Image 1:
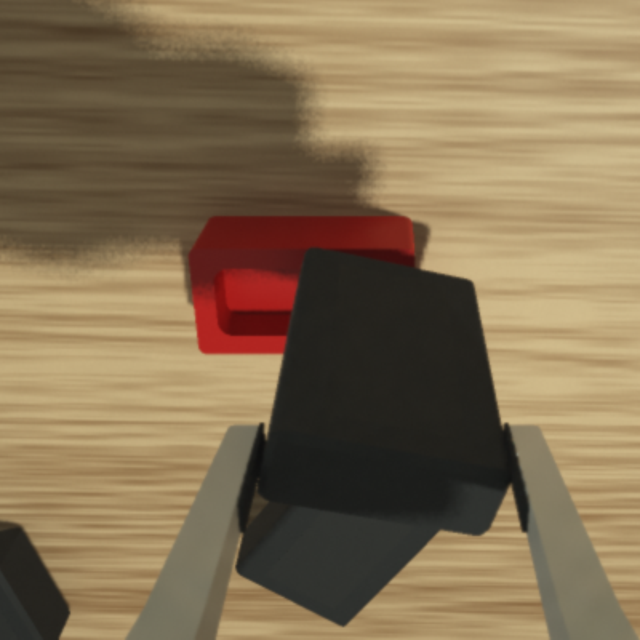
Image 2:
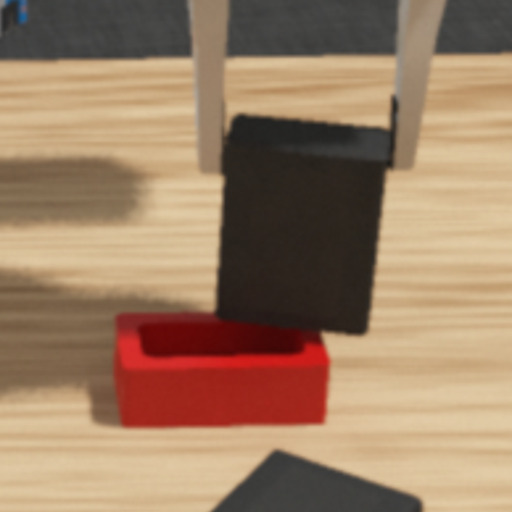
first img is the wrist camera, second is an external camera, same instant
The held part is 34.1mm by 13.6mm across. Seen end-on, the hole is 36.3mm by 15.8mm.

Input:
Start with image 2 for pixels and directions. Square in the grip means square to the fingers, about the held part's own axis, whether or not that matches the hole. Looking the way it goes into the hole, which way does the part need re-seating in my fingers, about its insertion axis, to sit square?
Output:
Counterclockwise
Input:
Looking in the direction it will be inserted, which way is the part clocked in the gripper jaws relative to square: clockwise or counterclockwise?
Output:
Clockwise
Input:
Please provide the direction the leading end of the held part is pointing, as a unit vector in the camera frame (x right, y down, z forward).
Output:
[0.03, 0.83, 0.56]
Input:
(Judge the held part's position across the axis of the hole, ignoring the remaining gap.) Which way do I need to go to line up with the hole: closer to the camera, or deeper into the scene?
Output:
Closer to the camera.
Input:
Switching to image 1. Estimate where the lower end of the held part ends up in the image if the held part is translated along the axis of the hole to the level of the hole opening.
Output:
(384, 280)
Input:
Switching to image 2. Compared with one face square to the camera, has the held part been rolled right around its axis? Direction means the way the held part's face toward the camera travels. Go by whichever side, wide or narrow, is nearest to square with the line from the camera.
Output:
no
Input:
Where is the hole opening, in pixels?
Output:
(220, 338)
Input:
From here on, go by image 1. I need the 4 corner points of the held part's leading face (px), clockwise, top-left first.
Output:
(311, 247), (469, 280), (453, 326), (300, 295)
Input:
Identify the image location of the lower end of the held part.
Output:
(384, 288)
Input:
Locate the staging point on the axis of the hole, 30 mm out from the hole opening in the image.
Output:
(283, 400)
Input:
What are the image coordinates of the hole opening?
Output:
(303, 303)
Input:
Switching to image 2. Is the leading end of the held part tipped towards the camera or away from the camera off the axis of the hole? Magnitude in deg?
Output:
5.2° away
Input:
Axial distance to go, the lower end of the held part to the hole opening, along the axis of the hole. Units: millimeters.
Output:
2.9 mm
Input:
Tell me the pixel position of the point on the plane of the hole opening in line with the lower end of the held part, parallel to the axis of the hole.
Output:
(291, 325)
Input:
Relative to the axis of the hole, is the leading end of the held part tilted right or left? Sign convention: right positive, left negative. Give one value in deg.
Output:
-0.9
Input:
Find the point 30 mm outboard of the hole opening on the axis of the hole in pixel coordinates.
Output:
(226, 219)
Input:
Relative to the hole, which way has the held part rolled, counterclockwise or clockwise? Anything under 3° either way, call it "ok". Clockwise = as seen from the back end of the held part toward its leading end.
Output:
clockwise
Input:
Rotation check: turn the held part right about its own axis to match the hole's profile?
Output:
yes
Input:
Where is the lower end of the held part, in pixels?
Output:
(292, 314)
